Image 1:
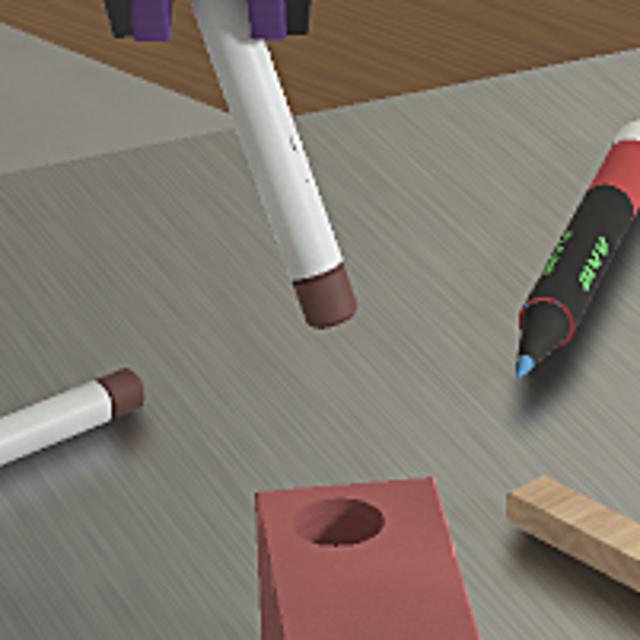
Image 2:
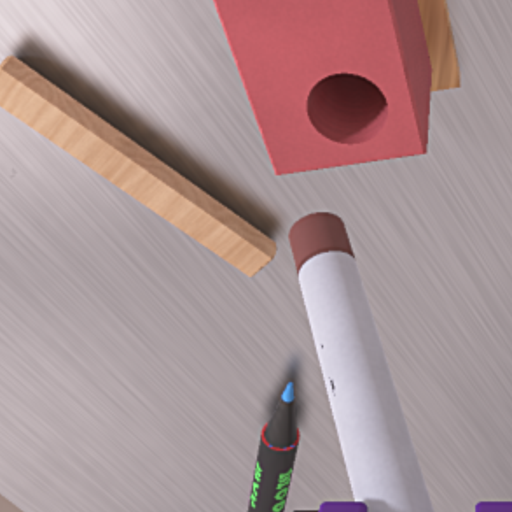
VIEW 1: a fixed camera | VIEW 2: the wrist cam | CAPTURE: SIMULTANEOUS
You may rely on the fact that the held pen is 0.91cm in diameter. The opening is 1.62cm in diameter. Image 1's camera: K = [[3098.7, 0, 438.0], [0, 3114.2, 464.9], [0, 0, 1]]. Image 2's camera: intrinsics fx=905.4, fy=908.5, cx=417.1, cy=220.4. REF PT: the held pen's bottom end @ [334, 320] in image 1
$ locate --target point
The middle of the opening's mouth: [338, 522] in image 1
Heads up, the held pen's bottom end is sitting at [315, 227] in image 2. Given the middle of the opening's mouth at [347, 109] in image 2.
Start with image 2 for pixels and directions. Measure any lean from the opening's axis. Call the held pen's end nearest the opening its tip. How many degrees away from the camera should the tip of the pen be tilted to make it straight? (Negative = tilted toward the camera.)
5°

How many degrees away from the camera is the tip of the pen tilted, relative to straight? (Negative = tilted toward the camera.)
-5°

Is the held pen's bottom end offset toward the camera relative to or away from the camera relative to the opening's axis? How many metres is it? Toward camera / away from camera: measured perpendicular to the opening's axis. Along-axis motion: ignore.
toward, 0.0020 m

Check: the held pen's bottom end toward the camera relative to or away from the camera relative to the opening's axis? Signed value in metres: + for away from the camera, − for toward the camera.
-0.0020

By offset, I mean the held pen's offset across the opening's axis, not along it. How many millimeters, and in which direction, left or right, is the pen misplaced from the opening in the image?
1.3 mm, left

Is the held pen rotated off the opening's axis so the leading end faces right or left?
left

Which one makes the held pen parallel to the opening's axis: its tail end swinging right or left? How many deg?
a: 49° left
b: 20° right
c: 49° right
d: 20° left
d
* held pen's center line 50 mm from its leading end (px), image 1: [232, 36]
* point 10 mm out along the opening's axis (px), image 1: [336, 471]
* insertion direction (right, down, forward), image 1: [0.01, 0.87, 0.50]
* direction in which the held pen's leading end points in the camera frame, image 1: [0.32, 0.90, 0.31]
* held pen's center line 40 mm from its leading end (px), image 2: [377, 446]
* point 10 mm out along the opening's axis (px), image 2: [341, 137]
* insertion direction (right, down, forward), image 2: [0.04, -0.61, 0.79]
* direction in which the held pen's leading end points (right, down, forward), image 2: [-0.28, -0.71, 0.65]
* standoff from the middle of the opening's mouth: 0.0403 m
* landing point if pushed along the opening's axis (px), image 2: [342, 99]
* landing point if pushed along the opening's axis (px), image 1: [341, 528]

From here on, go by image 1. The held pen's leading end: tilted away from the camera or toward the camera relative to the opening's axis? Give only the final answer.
toward

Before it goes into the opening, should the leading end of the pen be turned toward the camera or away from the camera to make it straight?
away

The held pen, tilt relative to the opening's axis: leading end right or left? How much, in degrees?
right, 17°
